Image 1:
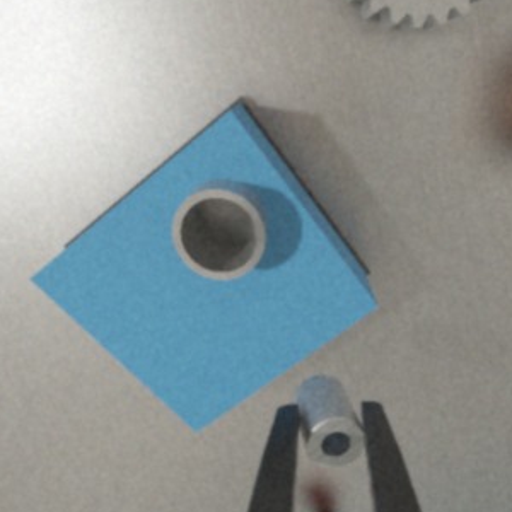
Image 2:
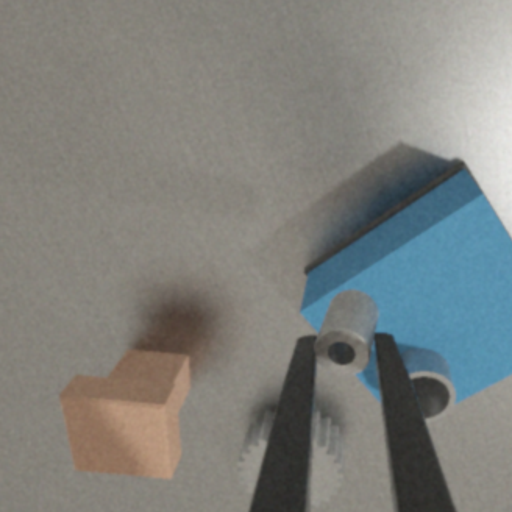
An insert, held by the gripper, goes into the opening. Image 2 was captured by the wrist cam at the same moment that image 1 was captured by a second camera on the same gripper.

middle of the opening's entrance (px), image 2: [422, 398]
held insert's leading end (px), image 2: [353, 312]
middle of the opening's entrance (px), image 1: [219, 236]
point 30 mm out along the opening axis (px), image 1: [200, 282]
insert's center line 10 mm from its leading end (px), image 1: [328, 421]
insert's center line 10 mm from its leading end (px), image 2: [347, 332]
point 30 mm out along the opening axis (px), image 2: [435, 474]

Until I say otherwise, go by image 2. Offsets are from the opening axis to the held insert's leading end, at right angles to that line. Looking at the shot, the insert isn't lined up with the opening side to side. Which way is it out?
Left

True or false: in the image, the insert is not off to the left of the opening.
False
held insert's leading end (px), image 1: [319, 398]

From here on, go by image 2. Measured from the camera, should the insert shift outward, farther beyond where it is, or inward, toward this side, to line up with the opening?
Outward
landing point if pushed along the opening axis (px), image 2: [354, 292]
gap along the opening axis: 1.1 cm
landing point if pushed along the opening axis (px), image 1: [317, 376]

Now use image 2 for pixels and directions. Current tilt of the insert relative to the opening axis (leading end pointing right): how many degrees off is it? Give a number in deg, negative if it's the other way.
7

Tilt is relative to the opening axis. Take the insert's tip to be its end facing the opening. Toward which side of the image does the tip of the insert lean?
Right

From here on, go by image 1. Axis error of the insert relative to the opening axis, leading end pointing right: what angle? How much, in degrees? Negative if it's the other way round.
-7
